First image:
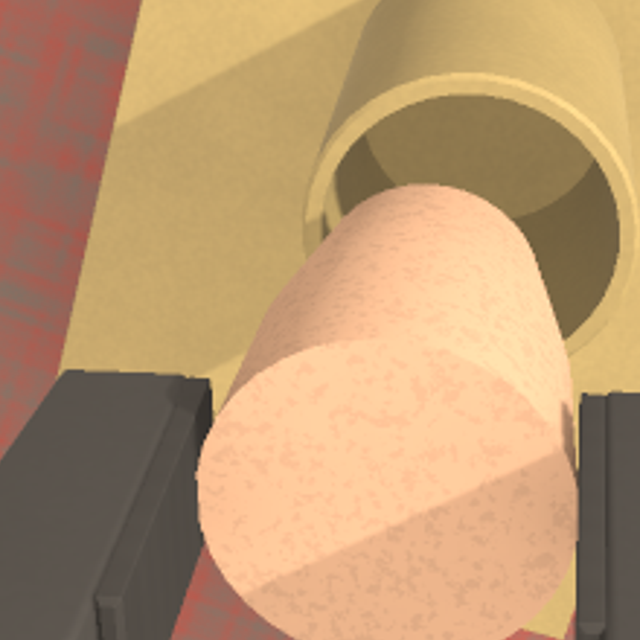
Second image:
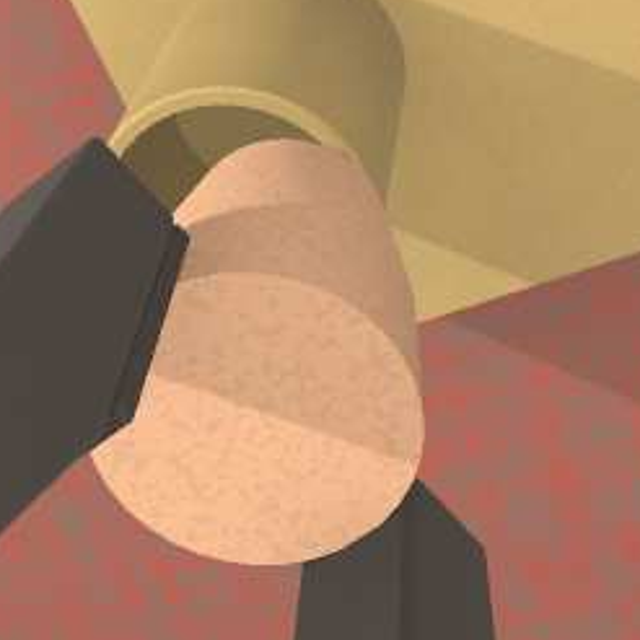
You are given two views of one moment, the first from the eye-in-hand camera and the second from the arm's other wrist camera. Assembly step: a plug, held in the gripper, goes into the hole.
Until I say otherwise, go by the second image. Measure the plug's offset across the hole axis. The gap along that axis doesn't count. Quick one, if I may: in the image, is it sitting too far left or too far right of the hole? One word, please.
right
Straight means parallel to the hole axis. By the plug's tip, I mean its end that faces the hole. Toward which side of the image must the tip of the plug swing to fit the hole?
Right
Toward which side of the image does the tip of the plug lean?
Left
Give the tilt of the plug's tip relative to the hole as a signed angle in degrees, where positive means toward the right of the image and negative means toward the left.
-2°
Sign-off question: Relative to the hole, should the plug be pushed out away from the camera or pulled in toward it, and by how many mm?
Out away from the camera, 2 mm
